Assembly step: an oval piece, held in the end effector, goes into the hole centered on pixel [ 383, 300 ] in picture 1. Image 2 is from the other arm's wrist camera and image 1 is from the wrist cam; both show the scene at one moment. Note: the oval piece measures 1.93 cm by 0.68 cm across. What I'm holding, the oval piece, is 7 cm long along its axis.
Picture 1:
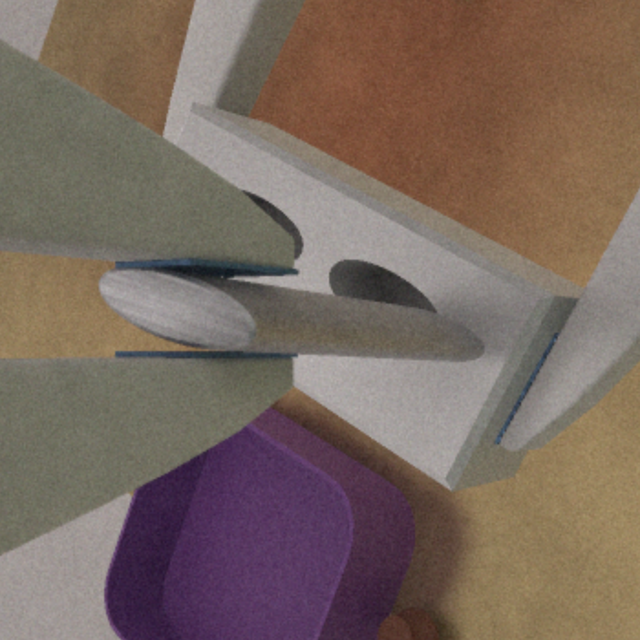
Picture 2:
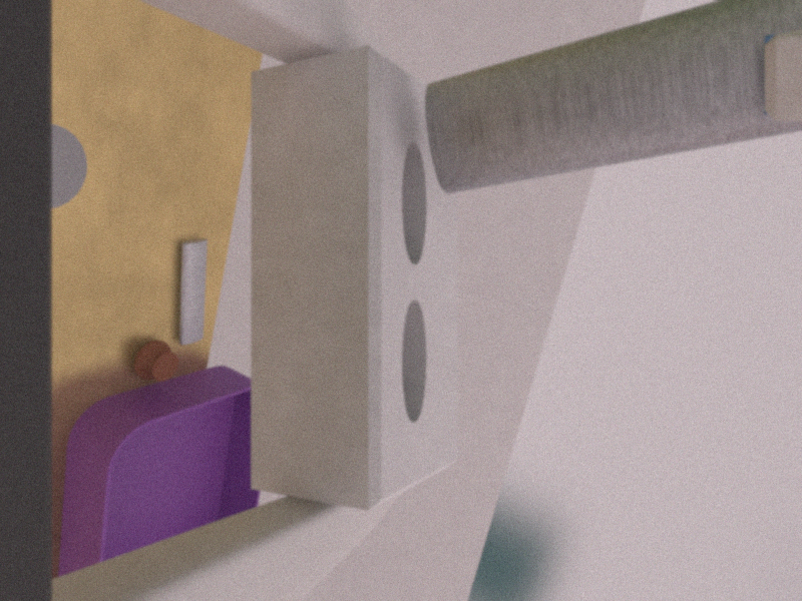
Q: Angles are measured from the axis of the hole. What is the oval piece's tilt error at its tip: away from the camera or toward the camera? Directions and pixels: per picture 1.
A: The tip is off by 5.1° away from the camera.

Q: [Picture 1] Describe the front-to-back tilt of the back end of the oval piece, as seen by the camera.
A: Leaning toward the camera

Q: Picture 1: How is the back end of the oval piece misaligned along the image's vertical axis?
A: Tilted up

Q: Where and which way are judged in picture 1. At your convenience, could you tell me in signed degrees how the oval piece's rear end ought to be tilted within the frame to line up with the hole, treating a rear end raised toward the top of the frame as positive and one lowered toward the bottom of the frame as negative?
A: -1.8°

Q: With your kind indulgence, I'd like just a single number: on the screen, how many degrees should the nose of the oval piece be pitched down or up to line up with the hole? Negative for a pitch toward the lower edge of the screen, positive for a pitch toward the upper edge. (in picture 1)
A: +1.8°

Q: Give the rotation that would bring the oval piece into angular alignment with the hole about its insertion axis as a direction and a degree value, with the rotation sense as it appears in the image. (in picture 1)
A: clockwise 11.9 deg

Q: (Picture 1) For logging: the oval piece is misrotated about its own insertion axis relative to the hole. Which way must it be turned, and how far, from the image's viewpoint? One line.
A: clockwise 11.9 degrees

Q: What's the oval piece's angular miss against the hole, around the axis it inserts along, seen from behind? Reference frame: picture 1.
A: 11.9 degrees counterclockwise

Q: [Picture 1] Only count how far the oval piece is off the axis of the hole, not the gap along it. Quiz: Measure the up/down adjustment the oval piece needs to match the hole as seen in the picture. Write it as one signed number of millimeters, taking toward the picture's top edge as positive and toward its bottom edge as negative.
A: +4.7 mm

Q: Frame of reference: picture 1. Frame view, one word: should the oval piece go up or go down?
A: up

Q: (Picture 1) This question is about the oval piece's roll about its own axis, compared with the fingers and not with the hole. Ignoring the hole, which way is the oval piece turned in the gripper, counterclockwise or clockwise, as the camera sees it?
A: It's turned clockwise in the gripper.

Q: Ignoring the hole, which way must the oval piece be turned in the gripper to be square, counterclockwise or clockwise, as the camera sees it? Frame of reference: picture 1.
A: It must be turned counterclockwise in the gripper.

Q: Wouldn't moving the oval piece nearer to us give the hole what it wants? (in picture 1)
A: No

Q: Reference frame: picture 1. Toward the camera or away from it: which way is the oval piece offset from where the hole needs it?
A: Toward

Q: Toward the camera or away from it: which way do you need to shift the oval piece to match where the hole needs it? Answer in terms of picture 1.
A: Away
